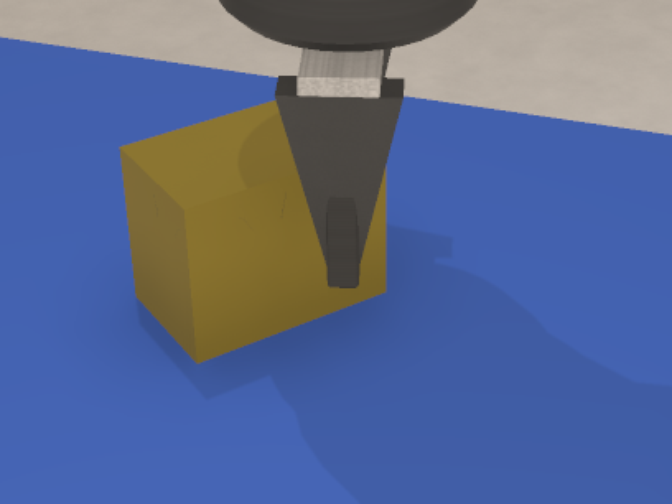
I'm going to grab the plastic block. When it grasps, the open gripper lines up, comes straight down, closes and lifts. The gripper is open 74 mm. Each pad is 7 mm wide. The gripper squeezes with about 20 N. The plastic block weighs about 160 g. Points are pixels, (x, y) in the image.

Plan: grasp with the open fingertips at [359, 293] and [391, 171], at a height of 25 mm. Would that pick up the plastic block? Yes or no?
No
